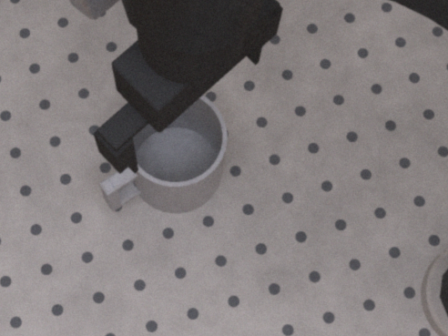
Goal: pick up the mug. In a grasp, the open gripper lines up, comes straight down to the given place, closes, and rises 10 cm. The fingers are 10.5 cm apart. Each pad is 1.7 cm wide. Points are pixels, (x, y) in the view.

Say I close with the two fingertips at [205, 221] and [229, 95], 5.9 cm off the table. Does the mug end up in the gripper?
No.
